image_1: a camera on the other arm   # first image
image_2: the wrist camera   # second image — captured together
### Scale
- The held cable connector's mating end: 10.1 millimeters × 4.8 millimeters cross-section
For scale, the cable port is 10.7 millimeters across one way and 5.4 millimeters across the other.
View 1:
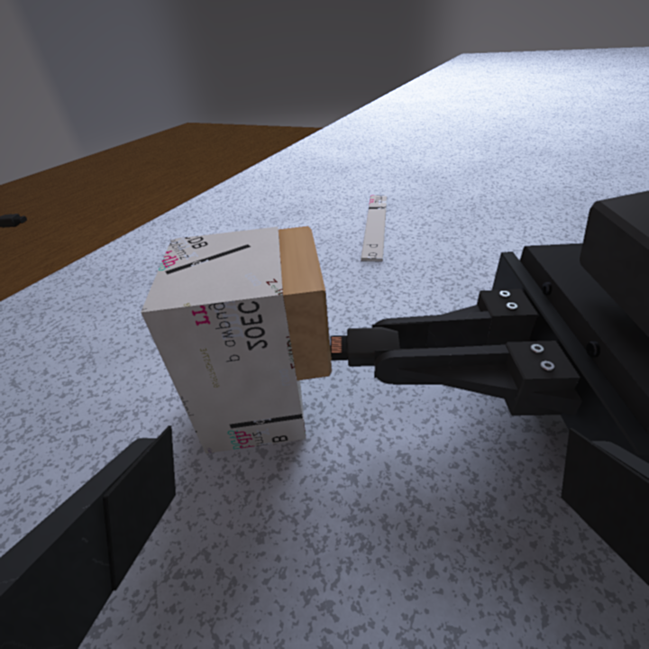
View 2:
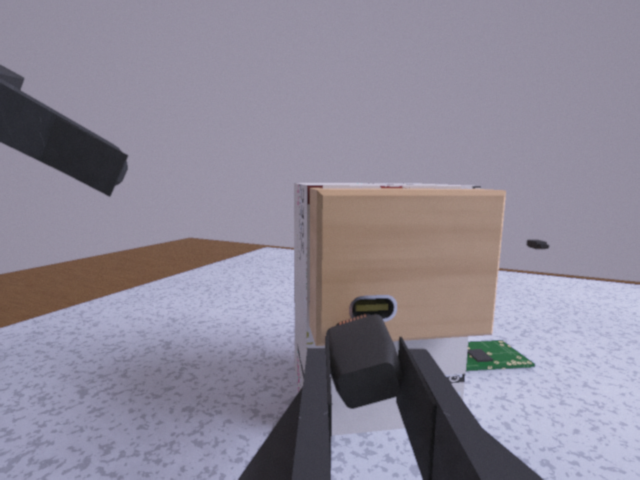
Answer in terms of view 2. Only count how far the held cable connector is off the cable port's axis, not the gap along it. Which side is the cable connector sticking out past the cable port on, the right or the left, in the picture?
left

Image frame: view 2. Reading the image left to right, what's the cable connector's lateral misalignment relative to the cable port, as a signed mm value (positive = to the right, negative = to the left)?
-4.7 mm

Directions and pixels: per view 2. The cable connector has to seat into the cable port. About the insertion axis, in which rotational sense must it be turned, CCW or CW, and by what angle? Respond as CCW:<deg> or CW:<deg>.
CW:17

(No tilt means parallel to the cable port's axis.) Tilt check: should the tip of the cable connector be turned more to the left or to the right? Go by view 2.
left

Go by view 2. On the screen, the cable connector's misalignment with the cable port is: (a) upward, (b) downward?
(b) downward

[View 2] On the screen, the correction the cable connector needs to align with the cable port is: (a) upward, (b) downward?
(a) upward

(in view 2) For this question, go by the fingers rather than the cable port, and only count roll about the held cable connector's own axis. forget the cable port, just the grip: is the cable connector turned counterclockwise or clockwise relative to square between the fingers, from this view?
counterclockwise

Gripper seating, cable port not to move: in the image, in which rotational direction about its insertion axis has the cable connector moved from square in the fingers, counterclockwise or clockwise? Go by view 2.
Counterclockwise

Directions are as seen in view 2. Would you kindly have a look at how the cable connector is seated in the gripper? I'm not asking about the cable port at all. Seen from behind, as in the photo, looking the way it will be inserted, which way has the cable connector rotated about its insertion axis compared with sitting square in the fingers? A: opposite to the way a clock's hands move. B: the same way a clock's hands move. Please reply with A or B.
A
